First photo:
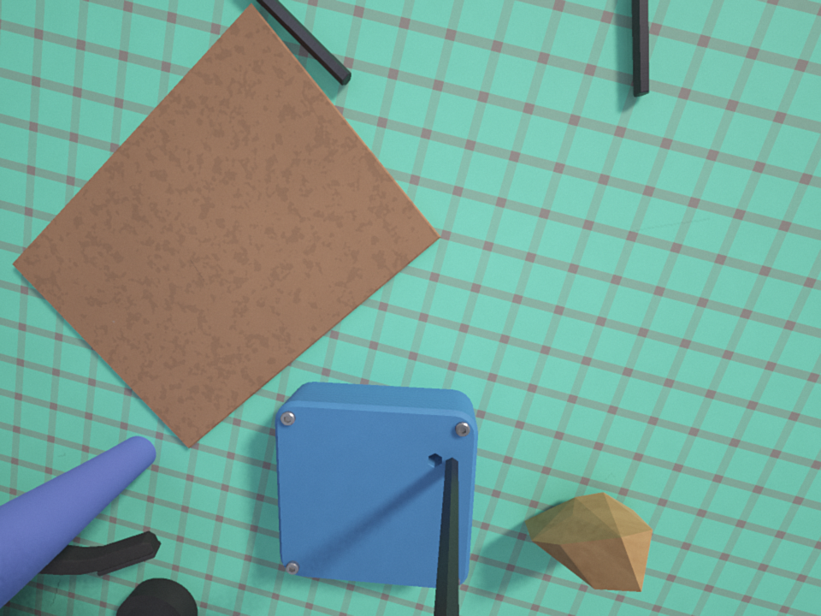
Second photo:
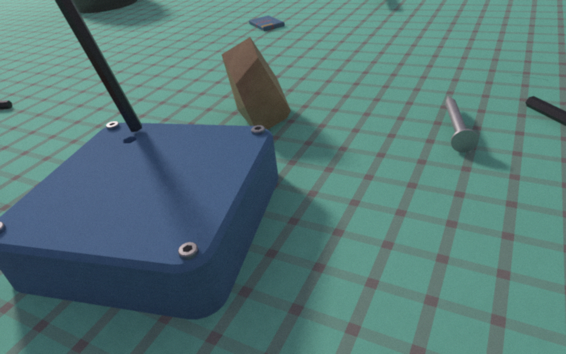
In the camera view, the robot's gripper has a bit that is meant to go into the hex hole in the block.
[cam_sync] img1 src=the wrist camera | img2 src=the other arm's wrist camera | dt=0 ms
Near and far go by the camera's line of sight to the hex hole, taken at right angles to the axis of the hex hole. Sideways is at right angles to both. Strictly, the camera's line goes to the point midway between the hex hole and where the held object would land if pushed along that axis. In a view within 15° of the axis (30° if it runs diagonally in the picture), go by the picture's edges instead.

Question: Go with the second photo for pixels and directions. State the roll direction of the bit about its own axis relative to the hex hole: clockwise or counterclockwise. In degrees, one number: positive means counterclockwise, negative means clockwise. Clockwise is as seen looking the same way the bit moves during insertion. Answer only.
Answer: 0

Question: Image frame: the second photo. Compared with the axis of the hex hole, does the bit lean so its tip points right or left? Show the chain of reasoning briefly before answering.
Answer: Tip at (137, 129)
30 mm back along its center line: (93, 52)
If it were straight, that would be at (109, 48)
The difference has a component of 16.3 px left
At about 3.22 px/mm, that's 16.3 / 3.22 = 5.1 mm
Its rear end leans asin(5.1 / 30) = 10° that way, so its tip points right
Final answer: Right

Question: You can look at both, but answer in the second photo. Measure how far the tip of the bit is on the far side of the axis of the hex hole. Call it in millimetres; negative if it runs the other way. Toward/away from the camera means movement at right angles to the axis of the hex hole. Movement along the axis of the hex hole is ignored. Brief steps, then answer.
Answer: The second photo: tip at (137, 129), hex hole at (129, 139)
The first photo: tip at (451, 464), hex hole at (434, 460)
Let g be the gap along the axis, d the offset away from the second photo's camera, and s the offset to the right in the second photo
s ≈ 3.7 mm
In the second photo it looks 2.9 mm out along the axis: 0.9 g + 0.44 d - 0.01 s = 2.9
In the first photo it looks 5.6 mm across the axis (right is positive): 0.8 d + 0.6 s = 5.6
Solving: g = 1.2 mm, d = 4.2 mm
Final answer: +4.2
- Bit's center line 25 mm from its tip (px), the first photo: (450, 503)
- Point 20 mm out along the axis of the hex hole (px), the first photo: (434, 501)
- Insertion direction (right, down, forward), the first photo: [0.07, -0.18, 0.98]
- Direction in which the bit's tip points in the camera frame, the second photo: [0.28, 0.77, 0.57]
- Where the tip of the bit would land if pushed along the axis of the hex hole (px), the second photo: (138, 132)
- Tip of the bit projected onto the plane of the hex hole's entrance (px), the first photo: (451, 462)

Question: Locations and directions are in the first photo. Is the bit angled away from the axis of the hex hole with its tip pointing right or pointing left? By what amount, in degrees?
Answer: 3° right

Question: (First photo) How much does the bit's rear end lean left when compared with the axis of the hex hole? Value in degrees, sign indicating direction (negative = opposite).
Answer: +3

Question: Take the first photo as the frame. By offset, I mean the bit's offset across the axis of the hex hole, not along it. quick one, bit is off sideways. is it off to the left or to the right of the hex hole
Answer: to the right
